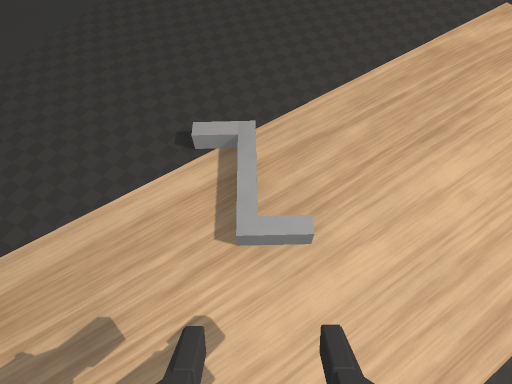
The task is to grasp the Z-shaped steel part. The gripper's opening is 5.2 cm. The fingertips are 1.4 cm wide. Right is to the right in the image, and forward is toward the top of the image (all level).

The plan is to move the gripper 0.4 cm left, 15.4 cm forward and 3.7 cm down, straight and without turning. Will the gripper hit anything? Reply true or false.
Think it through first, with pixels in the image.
Path of the gripper's tip: [262, 339] to [256, 136]
Height above the table: 6.4 cm to 2.7 cm
Nothing is in the way.
Answer: false

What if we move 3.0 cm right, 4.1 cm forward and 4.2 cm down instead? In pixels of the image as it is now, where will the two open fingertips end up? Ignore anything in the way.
[269, 278] and [351, 277]

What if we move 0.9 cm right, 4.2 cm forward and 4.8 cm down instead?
[235, 279] and [316, 278]

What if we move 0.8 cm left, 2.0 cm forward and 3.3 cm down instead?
[202, 310] and [293, 309]

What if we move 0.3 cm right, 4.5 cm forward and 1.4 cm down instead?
[221, 256] and [313, 255]
